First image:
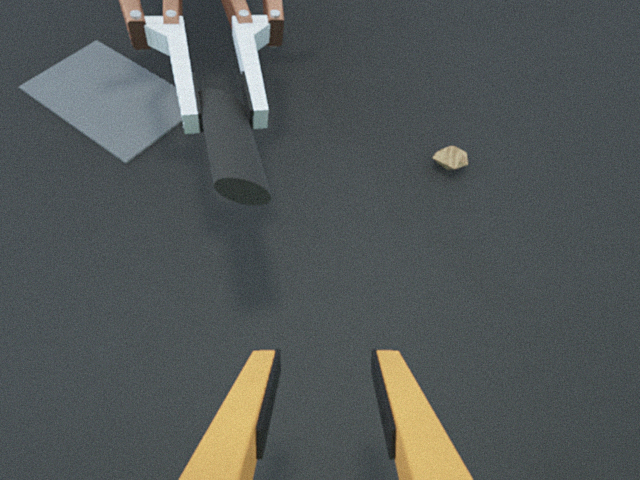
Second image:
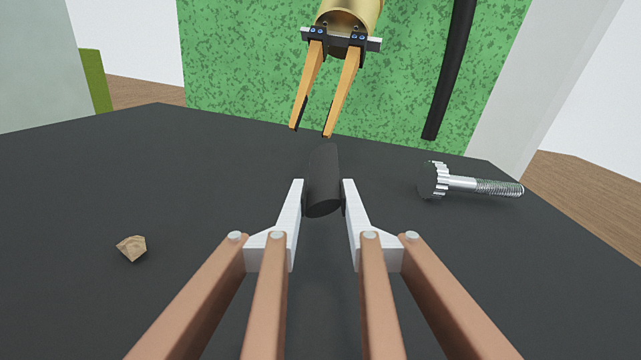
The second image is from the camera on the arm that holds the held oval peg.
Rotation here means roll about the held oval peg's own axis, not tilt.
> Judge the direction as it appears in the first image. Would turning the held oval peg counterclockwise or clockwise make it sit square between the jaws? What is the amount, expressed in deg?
30 degrees counterclockwise
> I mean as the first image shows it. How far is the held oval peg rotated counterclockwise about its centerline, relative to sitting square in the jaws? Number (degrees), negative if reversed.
-30
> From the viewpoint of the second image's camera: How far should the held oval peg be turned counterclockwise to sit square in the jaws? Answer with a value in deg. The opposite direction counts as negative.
-30
